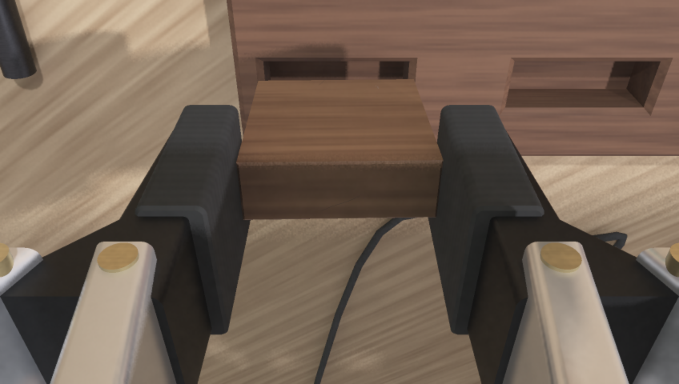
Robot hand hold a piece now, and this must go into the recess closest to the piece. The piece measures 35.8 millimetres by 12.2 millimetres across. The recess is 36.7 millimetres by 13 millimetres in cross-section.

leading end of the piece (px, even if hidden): (336, 103)
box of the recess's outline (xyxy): [262, 63, 410, 110]
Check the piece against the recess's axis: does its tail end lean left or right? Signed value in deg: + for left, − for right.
-1
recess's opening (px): (336, 87)
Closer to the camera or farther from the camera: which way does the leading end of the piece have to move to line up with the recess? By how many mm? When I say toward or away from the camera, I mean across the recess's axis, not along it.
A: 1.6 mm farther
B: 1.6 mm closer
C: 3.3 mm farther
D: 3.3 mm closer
A
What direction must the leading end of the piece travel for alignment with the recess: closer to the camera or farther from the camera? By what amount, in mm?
1.6 mm farther
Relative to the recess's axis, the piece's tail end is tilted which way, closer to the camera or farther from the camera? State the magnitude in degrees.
4 deg closer
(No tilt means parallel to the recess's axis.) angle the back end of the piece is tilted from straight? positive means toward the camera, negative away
+4°
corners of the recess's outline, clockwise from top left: (262, 63), (410, 63), (406, 110), (266, 110)
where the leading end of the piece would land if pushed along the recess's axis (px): (336, 82)
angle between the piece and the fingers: 4 deg
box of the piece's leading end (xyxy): [260, 80, 411, 126]
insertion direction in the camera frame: [0.00, -0.60, 0.80]
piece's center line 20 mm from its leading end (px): (338, 143)
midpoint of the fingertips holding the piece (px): (339, 166)
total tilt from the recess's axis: 4 deg
